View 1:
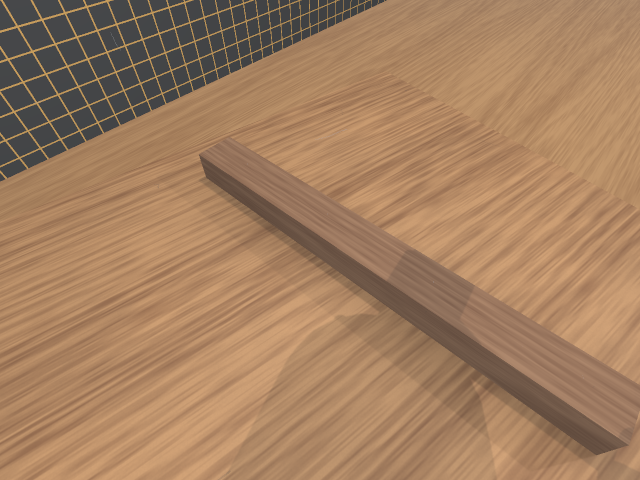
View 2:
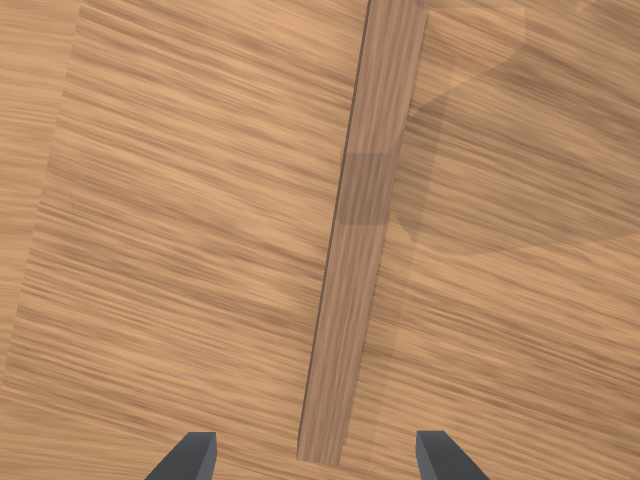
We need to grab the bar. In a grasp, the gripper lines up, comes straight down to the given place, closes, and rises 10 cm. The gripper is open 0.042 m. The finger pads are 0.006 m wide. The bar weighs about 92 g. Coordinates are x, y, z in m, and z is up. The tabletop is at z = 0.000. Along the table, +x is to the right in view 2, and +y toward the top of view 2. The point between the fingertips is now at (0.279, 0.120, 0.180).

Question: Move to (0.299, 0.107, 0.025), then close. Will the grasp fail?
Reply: Yes
